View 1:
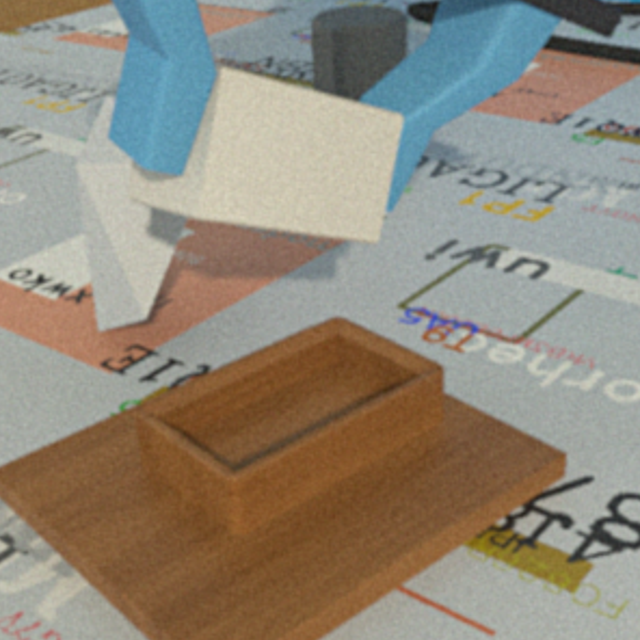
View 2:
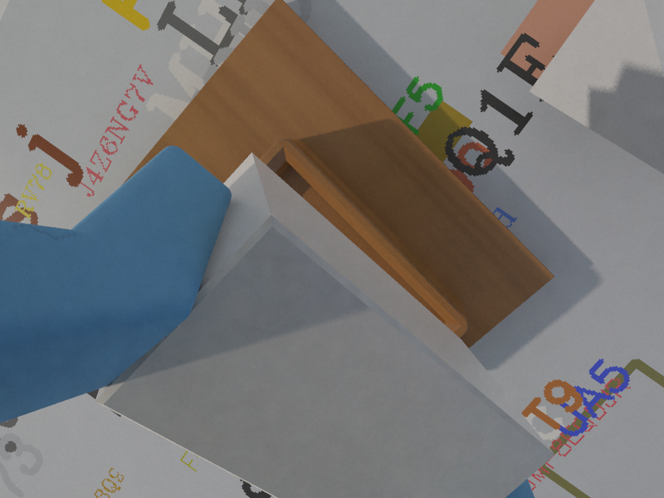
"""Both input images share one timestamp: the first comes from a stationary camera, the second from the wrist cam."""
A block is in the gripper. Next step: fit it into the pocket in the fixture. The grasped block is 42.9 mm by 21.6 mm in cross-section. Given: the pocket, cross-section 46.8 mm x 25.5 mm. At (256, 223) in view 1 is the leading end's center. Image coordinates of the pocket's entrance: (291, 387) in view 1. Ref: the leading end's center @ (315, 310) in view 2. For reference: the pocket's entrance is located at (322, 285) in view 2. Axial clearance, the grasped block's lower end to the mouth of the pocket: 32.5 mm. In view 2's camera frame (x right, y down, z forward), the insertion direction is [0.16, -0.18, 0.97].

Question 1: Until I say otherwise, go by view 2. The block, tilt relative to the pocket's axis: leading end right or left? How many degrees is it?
21 deg left
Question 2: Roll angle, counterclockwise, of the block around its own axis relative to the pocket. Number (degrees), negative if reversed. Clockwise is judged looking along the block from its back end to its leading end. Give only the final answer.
0
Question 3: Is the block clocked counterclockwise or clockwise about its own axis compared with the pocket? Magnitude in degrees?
0 deg
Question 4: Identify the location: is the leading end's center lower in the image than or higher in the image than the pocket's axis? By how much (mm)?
5 mm higher
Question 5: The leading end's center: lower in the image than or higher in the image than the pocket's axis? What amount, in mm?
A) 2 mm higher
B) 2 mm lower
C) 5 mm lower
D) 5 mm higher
D
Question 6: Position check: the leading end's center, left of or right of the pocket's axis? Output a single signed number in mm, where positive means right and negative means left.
5
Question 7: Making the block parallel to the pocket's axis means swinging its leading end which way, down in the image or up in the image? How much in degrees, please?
12 deg down
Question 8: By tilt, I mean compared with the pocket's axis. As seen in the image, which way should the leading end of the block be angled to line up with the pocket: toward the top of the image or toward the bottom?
bottom
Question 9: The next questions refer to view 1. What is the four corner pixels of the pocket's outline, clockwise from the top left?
(155, 408), (337, 325), (422, 366), (236, 463)
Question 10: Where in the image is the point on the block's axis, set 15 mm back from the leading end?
(271, 141)
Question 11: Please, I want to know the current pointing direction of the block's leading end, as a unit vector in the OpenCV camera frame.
[-0.19, 0.96, 0.19]
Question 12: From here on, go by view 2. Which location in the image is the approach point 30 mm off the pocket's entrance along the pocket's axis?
(287, 336)
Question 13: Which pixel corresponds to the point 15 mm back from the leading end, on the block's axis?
(338, 375)
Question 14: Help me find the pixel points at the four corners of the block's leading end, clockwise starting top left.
(252, 157), (455, 338), (362, 425), (143, 276)
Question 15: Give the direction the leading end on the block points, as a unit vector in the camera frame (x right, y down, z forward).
[-0.21, -0.38, 0.90]
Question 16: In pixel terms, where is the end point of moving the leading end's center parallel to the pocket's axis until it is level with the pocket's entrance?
(345, 262)
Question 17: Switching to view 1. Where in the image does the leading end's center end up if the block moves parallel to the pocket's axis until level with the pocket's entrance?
(269, 374)
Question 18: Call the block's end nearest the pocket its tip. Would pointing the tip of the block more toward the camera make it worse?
Yes
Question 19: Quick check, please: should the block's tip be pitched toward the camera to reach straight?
No
